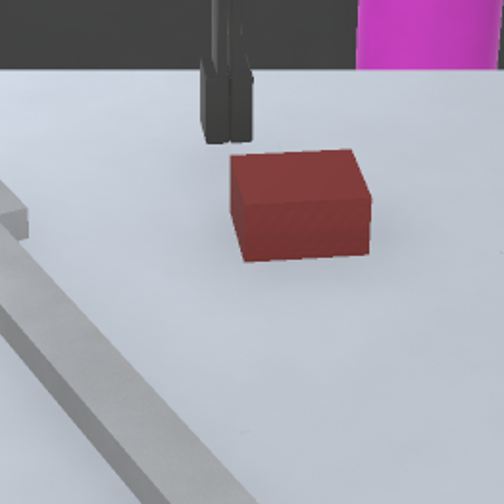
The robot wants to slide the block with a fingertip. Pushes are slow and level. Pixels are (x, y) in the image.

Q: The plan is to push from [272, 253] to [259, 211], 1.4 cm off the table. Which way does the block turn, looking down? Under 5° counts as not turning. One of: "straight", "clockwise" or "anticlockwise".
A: clockwise
